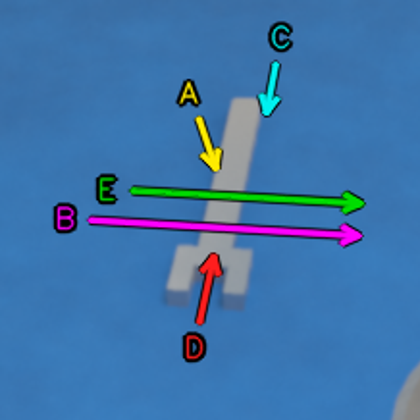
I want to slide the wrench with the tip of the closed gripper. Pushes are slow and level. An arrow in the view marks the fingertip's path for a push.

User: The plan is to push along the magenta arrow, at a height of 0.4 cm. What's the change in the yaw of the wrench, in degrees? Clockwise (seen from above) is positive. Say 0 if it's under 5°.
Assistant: -42
